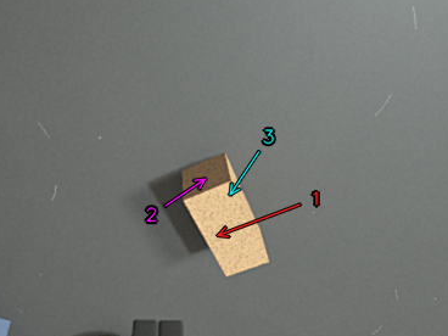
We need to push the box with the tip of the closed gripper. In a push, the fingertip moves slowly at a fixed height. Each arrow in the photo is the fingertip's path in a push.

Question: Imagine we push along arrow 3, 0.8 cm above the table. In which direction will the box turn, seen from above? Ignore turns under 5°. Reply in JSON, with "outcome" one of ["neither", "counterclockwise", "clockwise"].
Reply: {"outcome": "counterclockwise"}
